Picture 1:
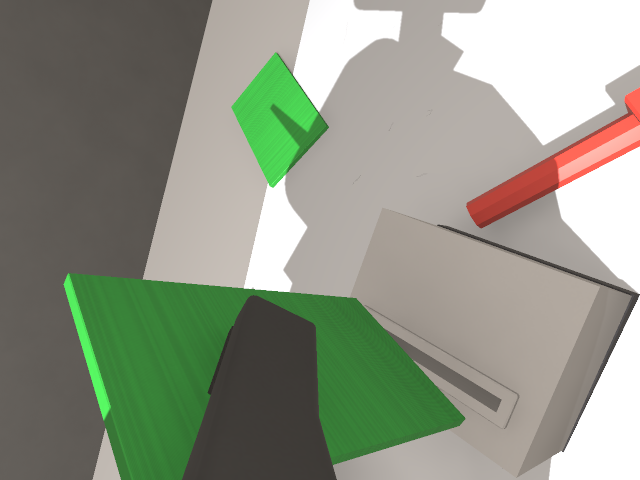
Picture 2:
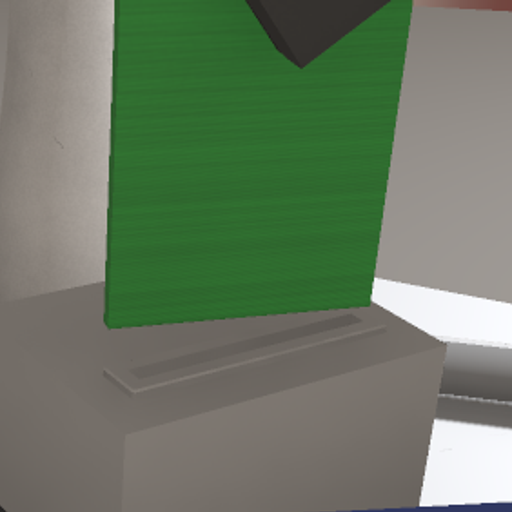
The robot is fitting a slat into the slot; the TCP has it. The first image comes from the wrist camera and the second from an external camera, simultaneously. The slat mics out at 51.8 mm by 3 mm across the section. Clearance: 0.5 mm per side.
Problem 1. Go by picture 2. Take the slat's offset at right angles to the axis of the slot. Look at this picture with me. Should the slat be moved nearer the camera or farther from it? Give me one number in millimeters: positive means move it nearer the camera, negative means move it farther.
-2.2 mm

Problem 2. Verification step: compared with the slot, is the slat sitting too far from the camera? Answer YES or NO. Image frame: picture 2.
NO

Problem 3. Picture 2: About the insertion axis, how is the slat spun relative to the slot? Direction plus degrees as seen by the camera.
CW 16°

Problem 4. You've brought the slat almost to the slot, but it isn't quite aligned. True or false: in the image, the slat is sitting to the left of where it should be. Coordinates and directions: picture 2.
True
